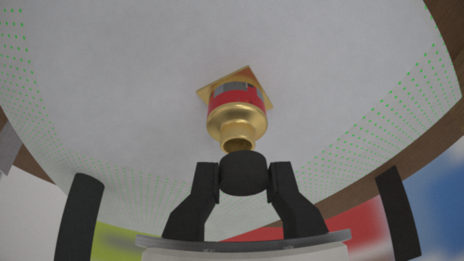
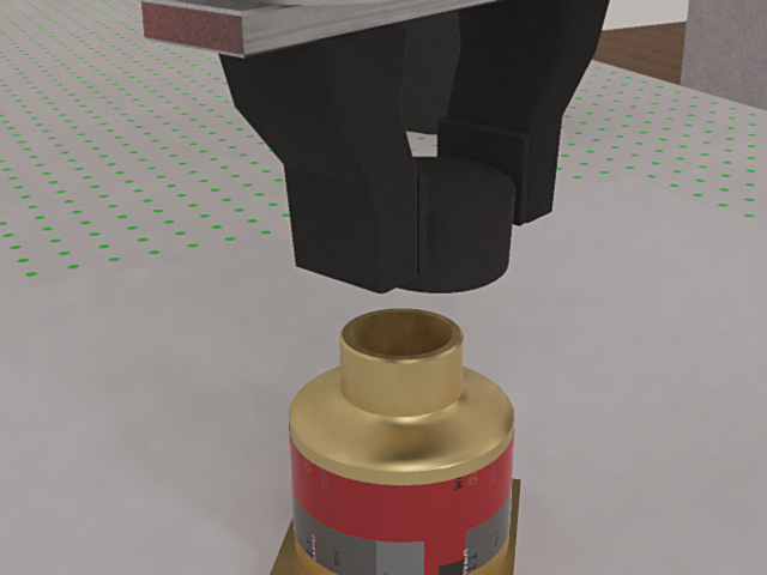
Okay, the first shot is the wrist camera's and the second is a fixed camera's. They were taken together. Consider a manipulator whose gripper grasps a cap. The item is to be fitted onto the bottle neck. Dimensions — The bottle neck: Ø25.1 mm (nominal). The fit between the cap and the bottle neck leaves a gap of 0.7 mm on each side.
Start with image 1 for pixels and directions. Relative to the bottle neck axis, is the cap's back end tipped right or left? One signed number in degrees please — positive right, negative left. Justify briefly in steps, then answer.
Leading end at (242, 164)
10 mm back along its center line: (244, 178)
If it were straight, that would be at (243, 178)
The difference has a component of 0.6 px right
At about 1.72 px/mm, that's 0.6 / 1.72 = 0.3 mm
Its back end leans asin(0.3 / 10) = 2° that way, so its leading end points left
Answer: 2
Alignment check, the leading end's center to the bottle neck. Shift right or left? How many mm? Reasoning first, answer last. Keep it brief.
Leading end at (242, 164), bottle neck at (237, 146)
Gap along the axis ≈ 19.2 mm
Pushed straight on, it lands at (241, 139)
Its miss has a component of 4.3 px right
Scale that way ≈ 1.46 px/mm
Offset = 4.3 / 1.46 = 2.9 mm
Answer: Left, 2.9 mm
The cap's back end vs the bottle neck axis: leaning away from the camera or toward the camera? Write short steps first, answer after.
If it were straight, the cap would be seen about 61° from end-on
It's seen about 56° from end-on
Its back end leans 61 - 56 = 5° toward the camera, so its leading end points away from the camera
Answer: Toward
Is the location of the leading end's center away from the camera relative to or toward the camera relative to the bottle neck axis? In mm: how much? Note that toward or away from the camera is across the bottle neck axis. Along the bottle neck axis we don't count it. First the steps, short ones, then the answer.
Image 1: leading end at (242, 164), bottle neck at (237, 146)
Image 2: leading end at (431, 258), bottle neck at (401, 332)
Let g be the gap along the axis, d the offset away from image 1's camera, and s the offset to the right in image 1
s ≈ 3.0 mm
In image 1 it looks 10.6 mm out along the axis: 0.82 g + 0.57 d - 0.01 s = 10.6
In image 2 it looks 5.7 mm across the axis (right is positive): -0.82 d - 0.58 s = 5.7
Solving: g = 19.3 mm, d = -9.1 mm
Answer: Toward, 9.1 mm
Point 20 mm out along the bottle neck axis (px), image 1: (238, 172)
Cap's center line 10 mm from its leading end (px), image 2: (434, 209)
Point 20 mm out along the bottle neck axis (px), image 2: (401, 240)
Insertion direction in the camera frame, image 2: [0.01, 0.92, 0.39]
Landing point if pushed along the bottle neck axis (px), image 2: (430, 349)
